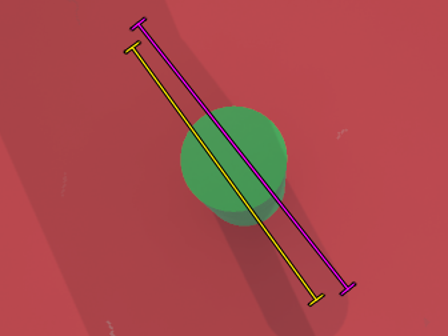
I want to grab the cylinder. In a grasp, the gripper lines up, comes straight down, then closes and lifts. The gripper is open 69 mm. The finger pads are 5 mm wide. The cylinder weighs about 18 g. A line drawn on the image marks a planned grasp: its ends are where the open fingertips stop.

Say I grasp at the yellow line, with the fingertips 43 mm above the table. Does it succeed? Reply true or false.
true
